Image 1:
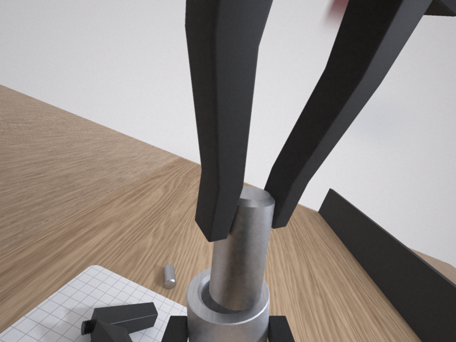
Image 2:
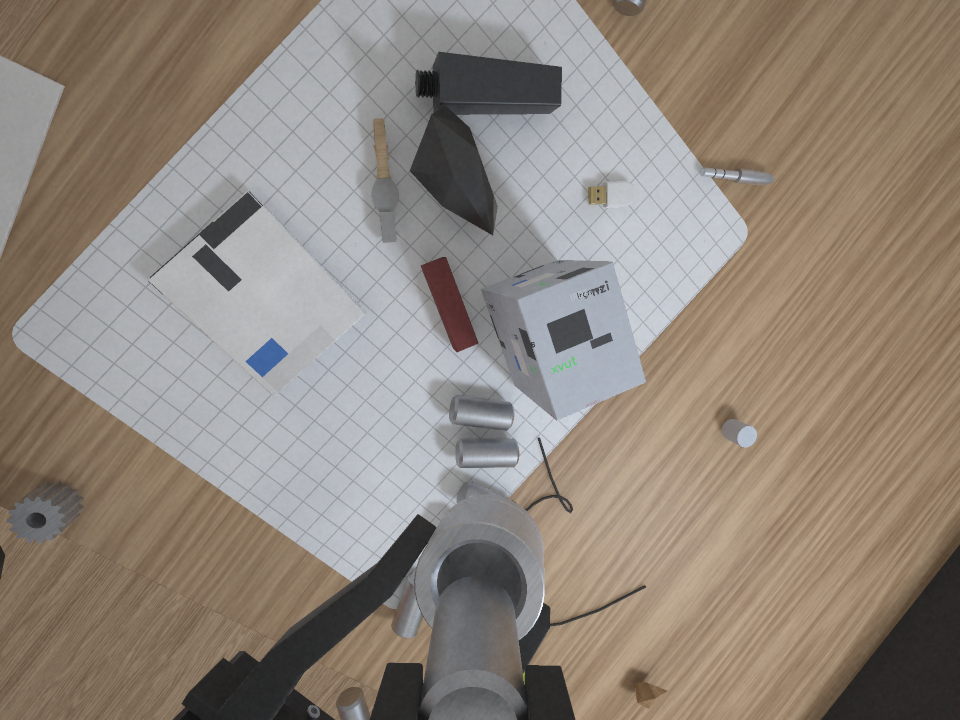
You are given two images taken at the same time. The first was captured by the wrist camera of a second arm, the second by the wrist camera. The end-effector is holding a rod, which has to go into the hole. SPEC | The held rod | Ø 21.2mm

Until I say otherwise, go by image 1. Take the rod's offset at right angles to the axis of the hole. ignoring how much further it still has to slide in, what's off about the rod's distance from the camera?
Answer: it's too close
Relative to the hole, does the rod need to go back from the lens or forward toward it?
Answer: Back from the lens, 5 mm.
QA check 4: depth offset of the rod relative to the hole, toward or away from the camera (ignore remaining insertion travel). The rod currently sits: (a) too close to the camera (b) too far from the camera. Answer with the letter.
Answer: a
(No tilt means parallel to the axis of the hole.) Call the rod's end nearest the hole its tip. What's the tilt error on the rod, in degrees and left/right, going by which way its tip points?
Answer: 6° left
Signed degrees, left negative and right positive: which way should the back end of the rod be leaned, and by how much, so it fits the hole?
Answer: -6°
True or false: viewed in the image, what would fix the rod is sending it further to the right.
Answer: False
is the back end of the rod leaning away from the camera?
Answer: yes
